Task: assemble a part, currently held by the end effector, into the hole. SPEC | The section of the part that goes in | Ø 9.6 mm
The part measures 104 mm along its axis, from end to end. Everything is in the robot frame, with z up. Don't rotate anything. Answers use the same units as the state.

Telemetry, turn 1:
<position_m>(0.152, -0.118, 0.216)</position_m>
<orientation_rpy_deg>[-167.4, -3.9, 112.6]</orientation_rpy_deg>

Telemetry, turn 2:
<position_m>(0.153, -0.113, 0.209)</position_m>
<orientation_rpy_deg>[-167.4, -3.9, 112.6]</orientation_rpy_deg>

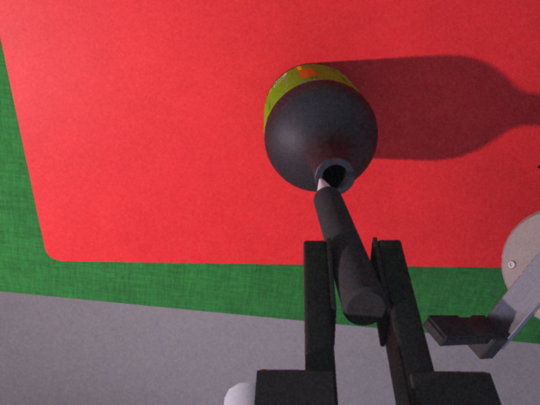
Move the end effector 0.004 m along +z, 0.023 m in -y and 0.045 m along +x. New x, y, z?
(0.198, -0.136, 0.213)
